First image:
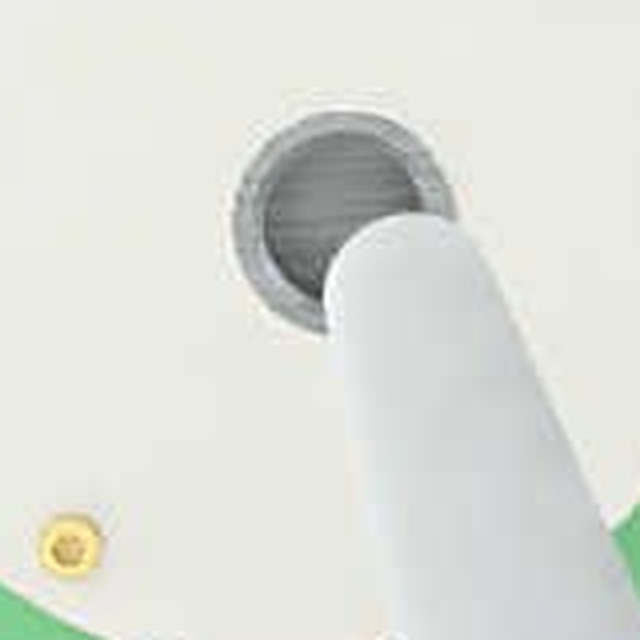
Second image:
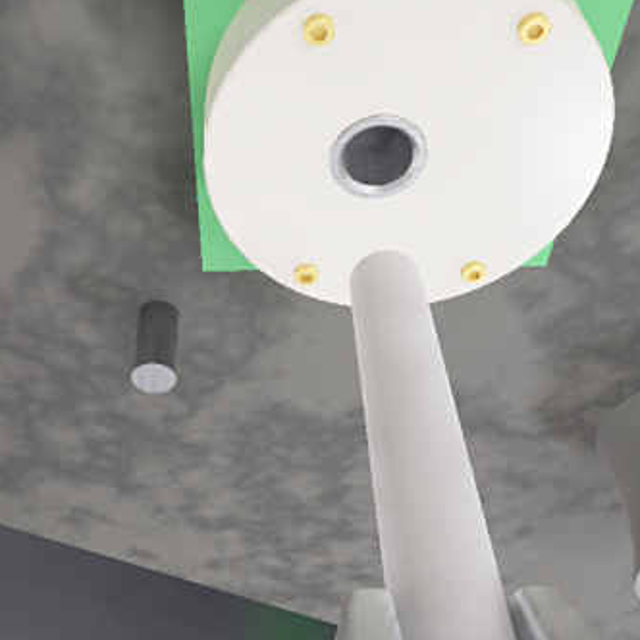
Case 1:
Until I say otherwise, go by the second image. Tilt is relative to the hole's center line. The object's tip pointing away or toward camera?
away

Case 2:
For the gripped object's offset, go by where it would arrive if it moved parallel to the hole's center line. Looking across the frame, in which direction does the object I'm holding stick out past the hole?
To the left.

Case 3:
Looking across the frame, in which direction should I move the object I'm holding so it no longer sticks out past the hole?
To the right.

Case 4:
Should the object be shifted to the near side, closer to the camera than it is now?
No

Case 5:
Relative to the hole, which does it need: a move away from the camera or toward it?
away

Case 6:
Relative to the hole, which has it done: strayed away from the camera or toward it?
toward
